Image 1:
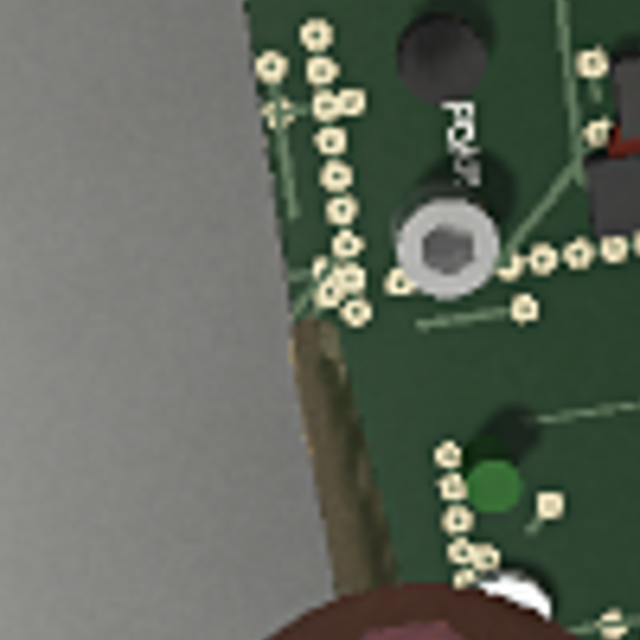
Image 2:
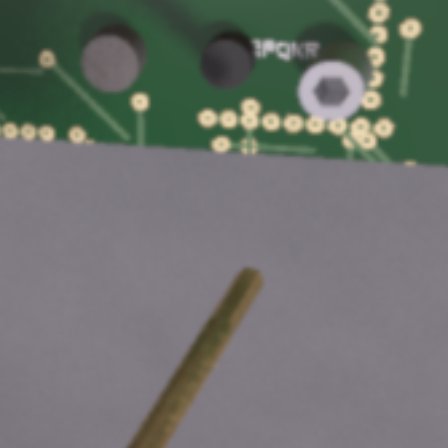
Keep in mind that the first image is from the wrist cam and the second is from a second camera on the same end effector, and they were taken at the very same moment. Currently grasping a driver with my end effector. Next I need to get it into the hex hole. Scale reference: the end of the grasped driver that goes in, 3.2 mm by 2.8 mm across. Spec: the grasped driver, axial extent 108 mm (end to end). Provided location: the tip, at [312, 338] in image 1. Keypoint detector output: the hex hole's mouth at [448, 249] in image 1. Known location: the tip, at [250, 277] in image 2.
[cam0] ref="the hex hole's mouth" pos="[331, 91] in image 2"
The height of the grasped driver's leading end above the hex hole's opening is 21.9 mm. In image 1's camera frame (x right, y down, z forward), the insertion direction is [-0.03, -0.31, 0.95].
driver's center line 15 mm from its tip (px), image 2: [201, 357]
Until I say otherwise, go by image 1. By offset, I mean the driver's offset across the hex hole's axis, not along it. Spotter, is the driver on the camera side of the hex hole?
Yes
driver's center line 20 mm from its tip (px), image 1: [334, 432]
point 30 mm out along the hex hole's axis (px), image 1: [503, 394]
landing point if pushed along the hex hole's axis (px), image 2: [302, 174]
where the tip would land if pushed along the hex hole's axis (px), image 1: [291, 237]
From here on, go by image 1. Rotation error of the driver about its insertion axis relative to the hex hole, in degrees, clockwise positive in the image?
+9
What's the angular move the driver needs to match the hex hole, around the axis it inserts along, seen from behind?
9 degrees counterclockwise
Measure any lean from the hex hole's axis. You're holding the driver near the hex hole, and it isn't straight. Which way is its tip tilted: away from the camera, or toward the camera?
away
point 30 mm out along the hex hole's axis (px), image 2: [257, 235]
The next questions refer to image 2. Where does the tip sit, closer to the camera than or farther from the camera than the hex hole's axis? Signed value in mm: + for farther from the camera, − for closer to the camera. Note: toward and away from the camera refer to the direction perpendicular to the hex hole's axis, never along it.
10.8
